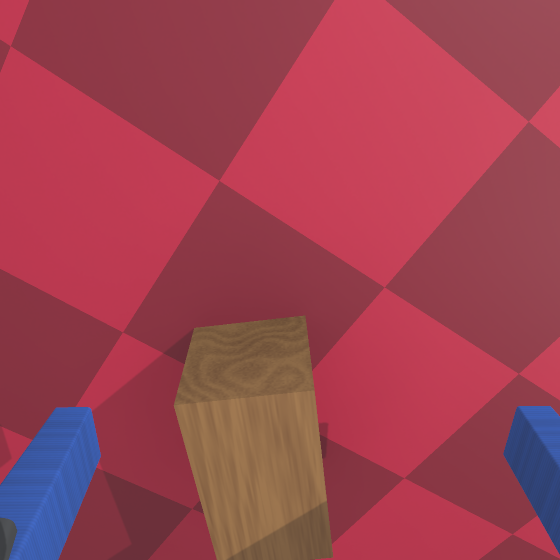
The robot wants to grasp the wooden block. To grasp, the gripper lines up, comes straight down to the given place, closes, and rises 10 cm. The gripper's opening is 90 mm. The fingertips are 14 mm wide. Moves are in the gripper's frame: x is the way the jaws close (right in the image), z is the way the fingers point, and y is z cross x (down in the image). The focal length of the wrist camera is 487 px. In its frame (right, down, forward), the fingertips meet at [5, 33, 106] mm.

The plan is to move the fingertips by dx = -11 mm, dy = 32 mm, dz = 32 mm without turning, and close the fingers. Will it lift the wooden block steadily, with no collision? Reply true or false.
true

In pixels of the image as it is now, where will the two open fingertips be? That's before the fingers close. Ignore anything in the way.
[111, 437] and [407, 436]

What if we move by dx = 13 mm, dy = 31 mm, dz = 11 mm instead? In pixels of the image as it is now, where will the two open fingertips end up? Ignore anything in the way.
[176, 490] and [513, 488]

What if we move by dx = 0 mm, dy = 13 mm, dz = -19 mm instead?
[74, 557] and [538, 553]

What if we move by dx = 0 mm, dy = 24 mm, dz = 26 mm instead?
[138, 429] and [451, 428]

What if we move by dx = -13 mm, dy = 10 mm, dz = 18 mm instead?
[74, 413] and [421, 412]

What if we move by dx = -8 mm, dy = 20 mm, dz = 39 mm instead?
[121, 392] and [414, 391]

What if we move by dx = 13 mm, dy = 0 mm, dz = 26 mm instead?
[177, 361] and [515, 361]
